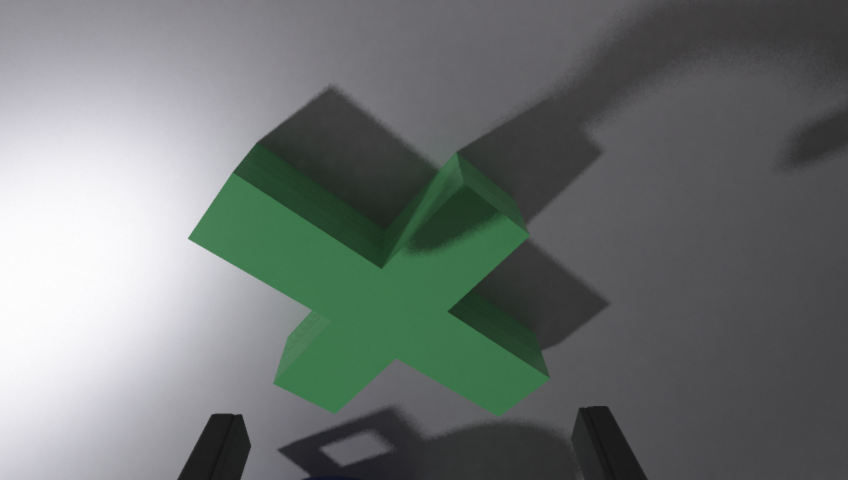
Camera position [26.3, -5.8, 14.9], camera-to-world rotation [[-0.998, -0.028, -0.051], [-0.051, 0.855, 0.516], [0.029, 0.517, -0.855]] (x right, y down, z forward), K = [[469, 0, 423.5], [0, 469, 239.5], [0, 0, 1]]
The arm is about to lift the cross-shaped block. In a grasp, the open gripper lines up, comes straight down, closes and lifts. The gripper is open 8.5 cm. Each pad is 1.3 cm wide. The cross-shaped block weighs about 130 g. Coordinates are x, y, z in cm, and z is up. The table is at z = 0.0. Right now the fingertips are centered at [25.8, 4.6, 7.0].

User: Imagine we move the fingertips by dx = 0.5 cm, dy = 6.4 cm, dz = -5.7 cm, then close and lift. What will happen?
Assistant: The fingers miss it, and close on air.

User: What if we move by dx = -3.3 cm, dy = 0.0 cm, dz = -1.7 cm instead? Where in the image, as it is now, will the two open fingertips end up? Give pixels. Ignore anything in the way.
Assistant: [381, 379] and [666, 374]

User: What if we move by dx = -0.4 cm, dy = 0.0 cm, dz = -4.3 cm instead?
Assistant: [296, 318] and [546, 315]

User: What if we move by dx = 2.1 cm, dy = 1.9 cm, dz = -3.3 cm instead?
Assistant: [220, 380] and [471, 376]

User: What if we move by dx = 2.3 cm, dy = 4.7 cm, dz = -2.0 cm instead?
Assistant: [215, 467] and [461, 461]
